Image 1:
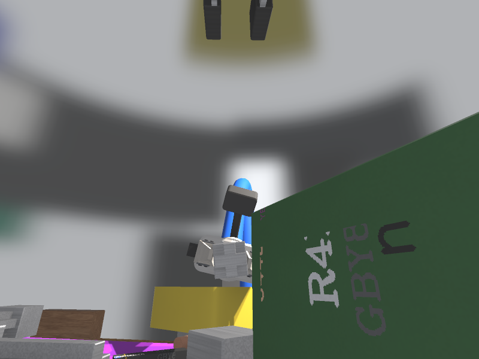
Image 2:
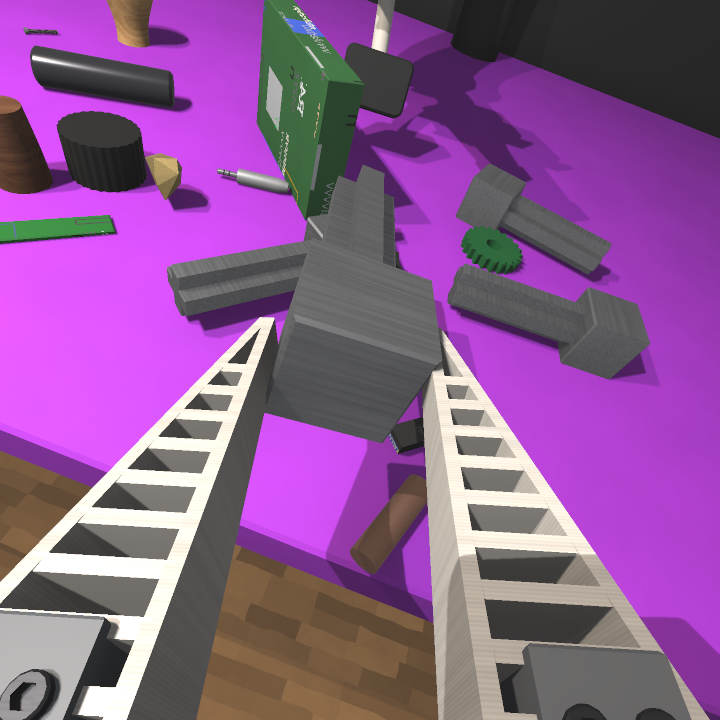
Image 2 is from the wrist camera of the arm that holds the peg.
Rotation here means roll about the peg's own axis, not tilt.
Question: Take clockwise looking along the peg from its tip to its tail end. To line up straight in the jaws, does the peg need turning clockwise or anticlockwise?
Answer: Clockwise
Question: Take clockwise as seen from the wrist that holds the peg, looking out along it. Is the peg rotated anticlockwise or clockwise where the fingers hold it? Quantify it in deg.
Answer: Clockwise, 18°
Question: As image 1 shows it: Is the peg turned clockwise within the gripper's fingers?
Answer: No
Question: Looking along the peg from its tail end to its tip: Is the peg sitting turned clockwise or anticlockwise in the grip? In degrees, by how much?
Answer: Clockwise, 18°
